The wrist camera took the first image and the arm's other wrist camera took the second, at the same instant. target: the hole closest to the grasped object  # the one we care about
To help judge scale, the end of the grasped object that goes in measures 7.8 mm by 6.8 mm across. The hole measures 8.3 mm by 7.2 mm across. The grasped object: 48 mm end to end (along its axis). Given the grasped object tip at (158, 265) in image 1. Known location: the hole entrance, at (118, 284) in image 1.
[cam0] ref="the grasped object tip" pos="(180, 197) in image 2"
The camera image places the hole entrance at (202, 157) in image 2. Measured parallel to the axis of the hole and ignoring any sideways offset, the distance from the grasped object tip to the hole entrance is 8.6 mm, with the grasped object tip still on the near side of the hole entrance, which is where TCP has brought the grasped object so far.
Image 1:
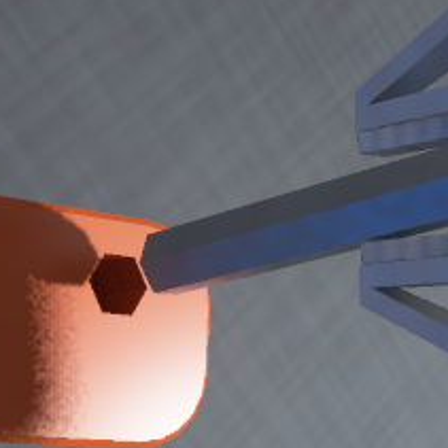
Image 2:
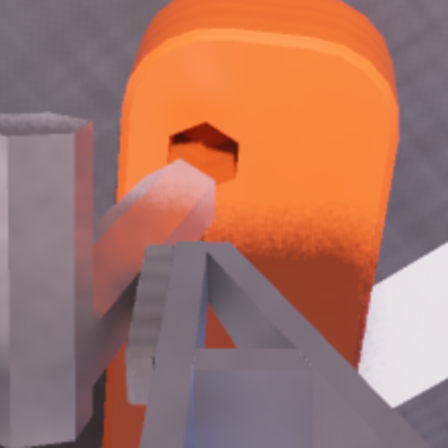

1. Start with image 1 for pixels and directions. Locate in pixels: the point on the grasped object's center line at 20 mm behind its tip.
(302, 226)
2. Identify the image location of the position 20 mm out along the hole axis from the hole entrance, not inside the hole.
(215, 268)
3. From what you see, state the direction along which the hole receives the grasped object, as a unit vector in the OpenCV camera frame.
[-0.55, 0.05, 0.83]
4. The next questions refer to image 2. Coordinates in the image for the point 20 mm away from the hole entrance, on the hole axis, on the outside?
(184, 265)
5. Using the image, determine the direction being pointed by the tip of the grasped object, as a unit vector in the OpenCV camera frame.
[0.14, -0.18, 0.97]
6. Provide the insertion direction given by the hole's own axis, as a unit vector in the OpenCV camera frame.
[0.03, -0.45, 0.89]
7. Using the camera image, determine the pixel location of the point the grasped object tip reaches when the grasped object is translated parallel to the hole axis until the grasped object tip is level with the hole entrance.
(188, 154)
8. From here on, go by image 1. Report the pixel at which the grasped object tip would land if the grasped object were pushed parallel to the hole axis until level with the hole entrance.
(119, 273)
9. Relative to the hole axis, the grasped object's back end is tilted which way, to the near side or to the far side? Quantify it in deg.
17° to the far side
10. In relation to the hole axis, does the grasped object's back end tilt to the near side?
No
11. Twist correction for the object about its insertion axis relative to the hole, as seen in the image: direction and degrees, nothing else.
clockwise 6°
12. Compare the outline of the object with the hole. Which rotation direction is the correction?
Clockwise
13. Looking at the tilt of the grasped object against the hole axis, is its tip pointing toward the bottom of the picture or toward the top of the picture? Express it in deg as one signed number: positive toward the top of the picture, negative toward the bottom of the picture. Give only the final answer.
-4
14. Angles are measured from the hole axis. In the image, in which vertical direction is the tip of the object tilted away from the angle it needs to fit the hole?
Down
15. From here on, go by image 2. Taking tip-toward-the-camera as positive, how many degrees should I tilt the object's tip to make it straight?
15 degrees
